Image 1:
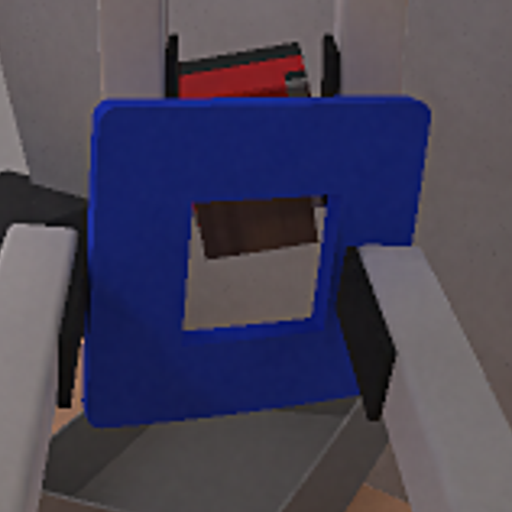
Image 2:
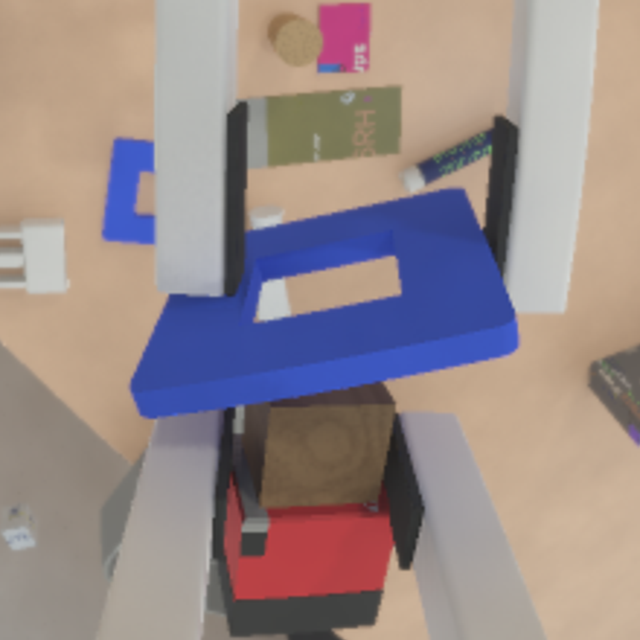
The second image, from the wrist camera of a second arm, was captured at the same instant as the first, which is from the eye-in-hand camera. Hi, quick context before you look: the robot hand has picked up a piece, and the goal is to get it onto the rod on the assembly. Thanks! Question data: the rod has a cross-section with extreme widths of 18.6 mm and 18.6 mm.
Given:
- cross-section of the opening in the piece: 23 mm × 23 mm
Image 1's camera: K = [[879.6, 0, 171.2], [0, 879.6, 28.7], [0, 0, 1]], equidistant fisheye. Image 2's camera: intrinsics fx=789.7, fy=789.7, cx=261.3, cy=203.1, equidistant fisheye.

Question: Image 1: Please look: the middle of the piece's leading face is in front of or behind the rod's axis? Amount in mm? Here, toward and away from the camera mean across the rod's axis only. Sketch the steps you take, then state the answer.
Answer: Image 1: leading end at [251, 258], rod at [253, 201]
Image 2: leading end at [328, 300], rod at [319, 374]
Let g be the gap along the axis, d the offset away from image 1's camera, and s the offset to the right in image 1
s ≈ -0.7 mm
In image 1 it looks 8.7 mm out along the axis: 0.43 g + 0.9 d = 8.7
In image 2 it looks 11.3 mm out along the axis: 0.88 g + 0.47 d - 0.08 s = 11.3
Solving: g = 10.2 mm, d = 4.8 mm
Answer: Behind, 4.8 mm

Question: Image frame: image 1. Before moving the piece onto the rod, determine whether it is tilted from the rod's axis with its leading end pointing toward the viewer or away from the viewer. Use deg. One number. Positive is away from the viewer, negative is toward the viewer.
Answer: 2

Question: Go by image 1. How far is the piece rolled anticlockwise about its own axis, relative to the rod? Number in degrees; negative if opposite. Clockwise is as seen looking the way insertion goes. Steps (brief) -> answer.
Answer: Across its leading end, its midline runs from [85, 269] to [396, 245]
Matched to the rod, that would run from [90, 309] to [397, 207]
So it's rolled about 15° clockwise
Answer: -15

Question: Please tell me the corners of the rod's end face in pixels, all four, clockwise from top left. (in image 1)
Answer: [184, 157], [302, 137], [318, 242], [205, 260]

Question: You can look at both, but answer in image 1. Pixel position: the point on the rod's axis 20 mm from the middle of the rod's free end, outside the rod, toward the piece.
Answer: [256, 262]

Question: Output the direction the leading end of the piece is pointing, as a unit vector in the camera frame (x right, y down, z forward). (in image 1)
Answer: [-0.28, -0.18, 0.94]

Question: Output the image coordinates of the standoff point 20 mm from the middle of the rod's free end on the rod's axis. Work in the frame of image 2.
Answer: [335, 251]

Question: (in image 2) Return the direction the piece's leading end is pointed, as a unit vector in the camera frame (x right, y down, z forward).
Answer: [0.26, 0.91, 0.31]

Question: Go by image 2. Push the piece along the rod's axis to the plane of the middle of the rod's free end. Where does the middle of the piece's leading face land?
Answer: [320, 359]

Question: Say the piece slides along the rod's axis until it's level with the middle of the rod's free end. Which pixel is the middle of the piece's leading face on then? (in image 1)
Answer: [250, 228]

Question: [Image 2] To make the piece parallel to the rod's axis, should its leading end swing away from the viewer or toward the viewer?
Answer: Toward
